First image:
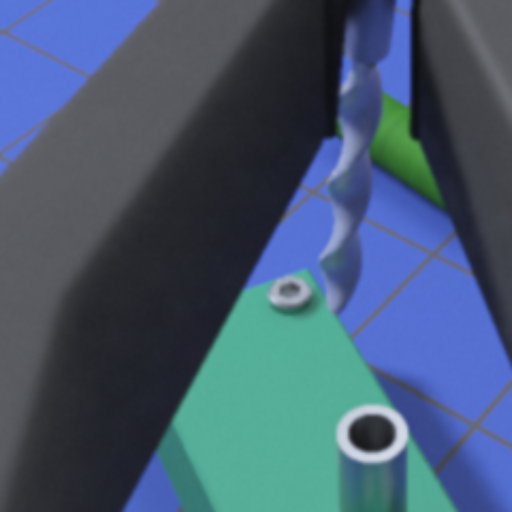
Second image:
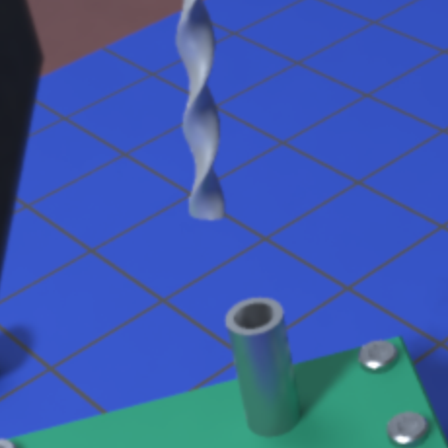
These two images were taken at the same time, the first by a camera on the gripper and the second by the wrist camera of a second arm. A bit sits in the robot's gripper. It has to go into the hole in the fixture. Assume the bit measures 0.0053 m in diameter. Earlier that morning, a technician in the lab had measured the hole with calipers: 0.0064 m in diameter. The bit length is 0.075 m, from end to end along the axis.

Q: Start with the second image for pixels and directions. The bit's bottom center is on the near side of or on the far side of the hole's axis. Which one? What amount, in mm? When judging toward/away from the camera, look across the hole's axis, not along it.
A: 3.0 mm to the near side
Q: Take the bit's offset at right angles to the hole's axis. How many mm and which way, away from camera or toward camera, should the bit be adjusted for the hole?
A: 3.0 mm away from the camera.
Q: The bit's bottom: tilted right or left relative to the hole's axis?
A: left
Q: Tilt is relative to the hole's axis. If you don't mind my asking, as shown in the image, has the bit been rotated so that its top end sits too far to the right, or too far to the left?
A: Its top end sits 7° too far to the right.
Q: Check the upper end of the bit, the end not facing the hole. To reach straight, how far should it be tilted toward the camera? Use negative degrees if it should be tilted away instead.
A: 3°
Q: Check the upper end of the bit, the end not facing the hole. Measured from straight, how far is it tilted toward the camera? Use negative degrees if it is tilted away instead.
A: -3°
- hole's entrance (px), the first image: [372, 433]
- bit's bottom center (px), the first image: [336, 297]
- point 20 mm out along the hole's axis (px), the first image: [371, 324]
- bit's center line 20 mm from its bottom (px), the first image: [349, 186]
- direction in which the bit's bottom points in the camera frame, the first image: [-0.11, 0.76, 0.64]
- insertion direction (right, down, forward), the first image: [-0.01, 0.82, 0.58]
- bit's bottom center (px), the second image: [207, 215]
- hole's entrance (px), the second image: [254, 315]
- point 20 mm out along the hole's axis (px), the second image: [233, 211]
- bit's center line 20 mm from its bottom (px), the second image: [199, 92]
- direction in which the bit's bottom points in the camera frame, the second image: [0.00, 0.90, 0.43]
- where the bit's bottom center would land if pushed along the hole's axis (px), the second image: [232, 333]
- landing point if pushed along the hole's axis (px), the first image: [339, 418]
